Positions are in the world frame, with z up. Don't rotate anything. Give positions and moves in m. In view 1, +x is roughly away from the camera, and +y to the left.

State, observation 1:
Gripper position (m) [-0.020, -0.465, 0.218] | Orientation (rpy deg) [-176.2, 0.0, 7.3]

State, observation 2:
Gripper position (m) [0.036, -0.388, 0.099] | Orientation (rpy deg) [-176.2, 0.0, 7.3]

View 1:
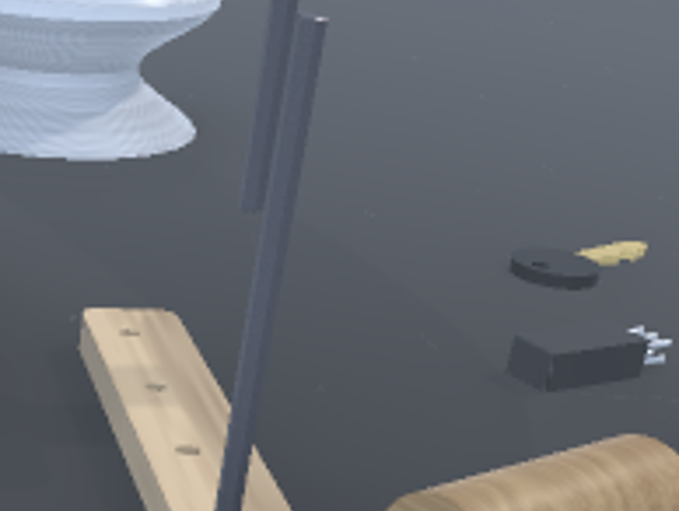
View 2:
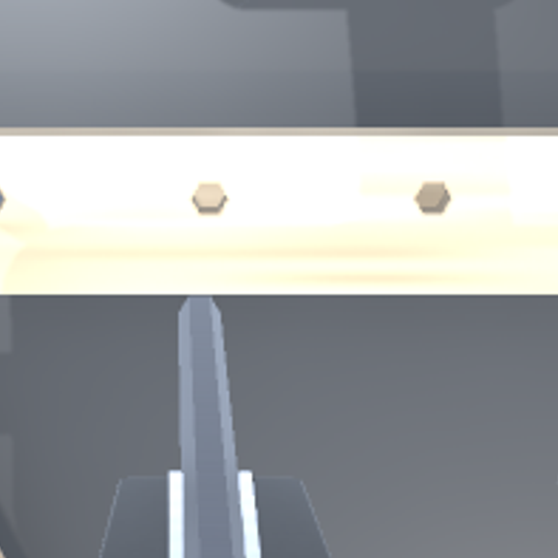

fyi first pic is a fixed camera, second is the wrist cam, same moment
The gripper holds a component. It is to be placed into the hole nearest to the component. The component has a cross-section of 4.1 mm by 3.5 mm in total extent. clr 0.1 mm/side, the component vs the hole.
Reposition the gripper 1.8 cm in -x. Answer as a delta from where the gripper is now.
[-0.018, 0.000, 0.000]

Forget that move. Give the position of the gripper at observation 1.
[-0.020, -0.465, 0.218]
